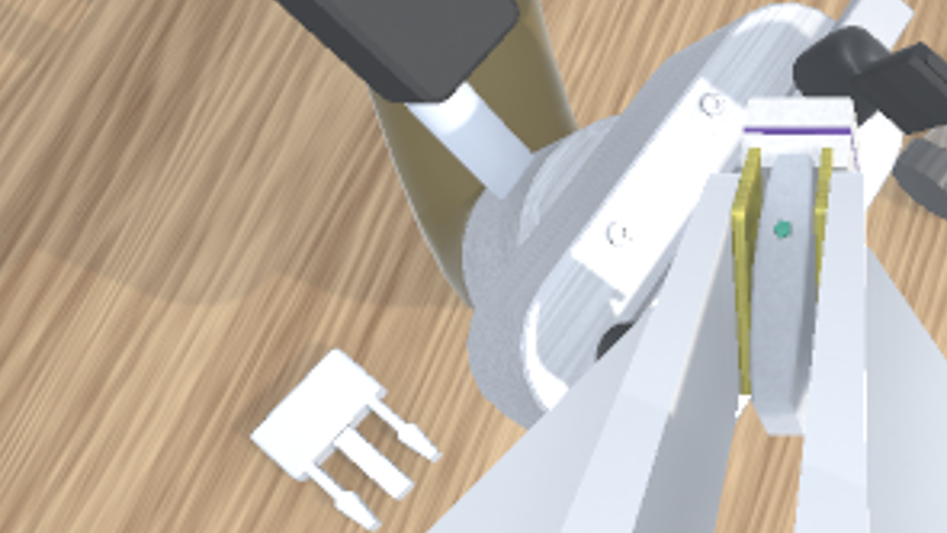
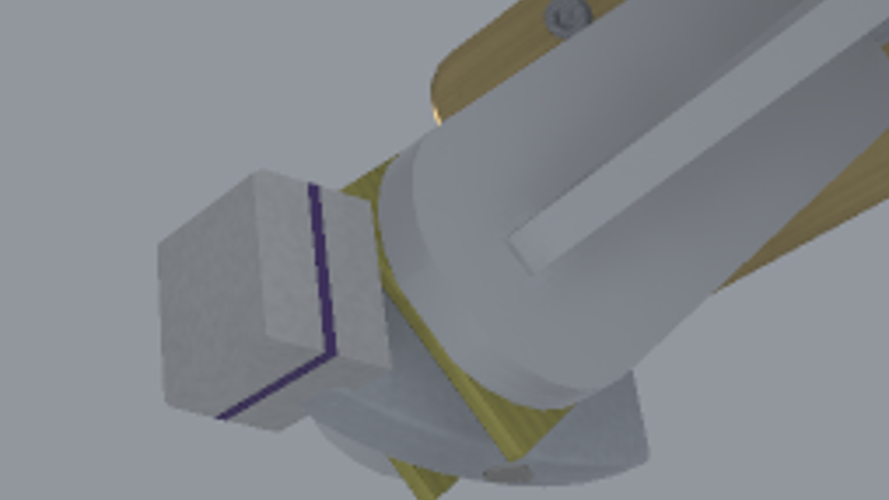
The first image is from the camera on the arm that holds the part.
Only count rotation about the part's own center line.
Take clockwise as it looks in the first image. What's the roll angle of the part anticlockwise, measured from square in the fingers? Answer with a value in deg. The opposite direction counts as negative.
4
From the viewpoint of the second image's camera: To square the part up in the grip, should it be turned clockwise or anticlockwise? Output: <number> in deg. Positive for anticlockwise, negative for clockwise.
4
